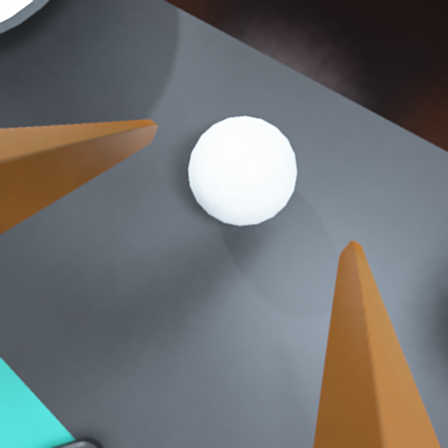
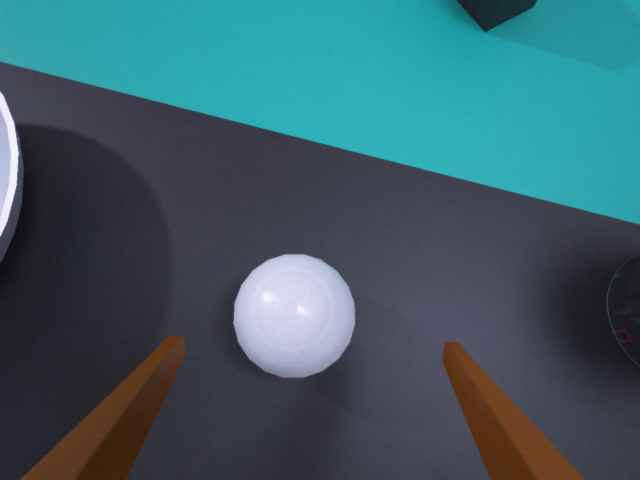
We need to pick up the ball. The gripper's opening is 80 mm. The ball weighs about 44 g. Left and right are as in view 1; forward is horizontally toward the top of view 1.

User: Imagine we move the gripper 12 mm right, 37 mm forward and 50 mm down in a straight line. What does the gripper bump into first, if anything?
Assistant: Nothing
